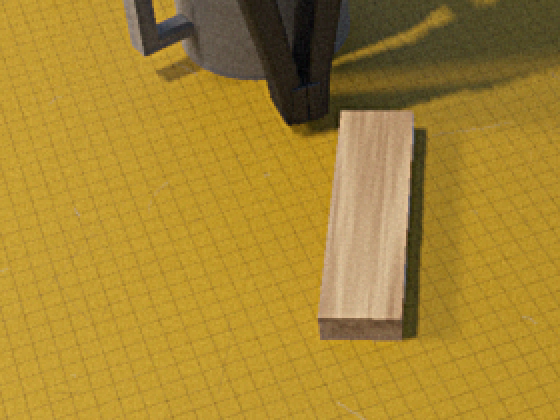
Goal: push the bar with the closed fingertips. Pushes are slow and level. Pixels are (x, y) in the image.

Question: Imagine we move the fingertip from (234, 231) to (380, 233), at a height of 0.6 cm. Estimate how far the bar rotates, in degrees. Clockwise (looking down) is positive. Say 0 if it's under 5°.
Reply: -27
